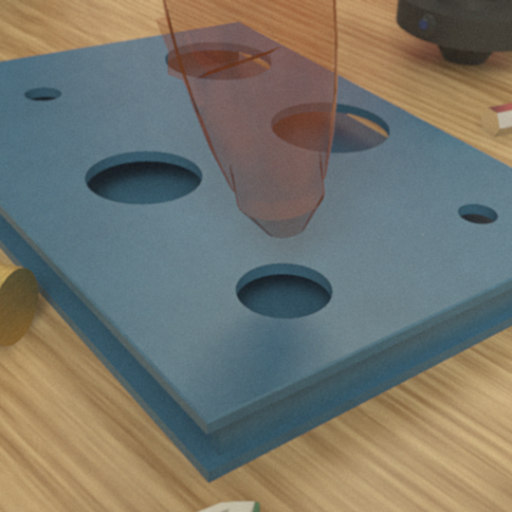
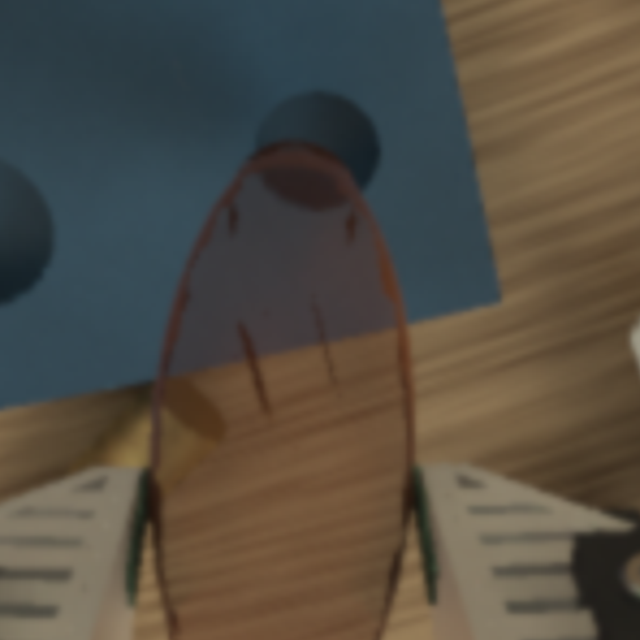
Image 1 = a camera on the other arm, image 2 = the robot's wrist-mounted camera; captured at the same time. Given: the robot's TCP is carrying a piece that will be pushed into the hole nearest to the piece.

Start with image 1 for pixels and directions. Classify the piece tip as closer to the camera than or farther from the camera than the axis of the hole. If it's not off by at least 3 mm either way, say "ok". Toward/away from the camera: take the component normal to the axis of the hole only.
farther
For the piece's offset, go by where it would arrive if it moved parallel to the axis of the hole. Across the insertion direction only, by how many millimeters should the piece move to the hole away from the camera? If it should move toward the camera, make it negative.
-3.8 mm
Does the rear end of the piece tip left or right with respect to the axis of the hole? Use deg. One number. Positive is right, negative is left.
-9
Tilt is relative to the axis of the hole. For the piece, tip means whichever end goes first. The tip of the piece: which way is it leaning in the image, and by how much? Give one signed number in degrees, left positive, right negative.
-9°
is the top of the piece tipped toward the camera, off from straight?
yes
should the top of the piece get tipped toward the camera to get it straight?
no
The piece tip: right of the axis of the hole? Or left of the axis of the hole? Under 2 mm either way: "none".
none
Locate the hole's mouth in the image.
[284, 289]
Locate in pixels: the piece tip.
[285, 226]
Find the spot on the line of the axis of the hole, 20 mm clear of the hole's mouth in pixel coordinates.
[287, 201]
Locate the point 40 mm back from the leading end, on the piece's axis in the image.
[254, 25]
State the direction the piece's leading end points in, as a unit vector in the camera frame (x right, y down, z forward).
[0.06, 0.81, 0.59]
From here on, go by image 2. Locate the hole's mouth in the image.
[316, 152]
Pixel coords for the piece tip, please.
[294, 171]
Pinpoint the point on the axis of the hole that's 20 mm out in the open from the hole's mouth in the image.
[321, 199]
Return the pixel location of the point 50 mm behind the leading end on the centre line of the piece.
[285, 390]
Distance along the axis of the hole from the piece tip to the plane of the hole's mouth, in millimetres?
12.3 mm
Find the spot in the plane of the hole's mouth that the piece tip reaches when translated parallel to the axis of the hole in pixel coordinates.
[293, 144]
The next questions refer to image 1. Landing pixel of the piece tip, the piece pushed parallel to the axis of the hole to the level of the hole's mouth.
[283, 278]
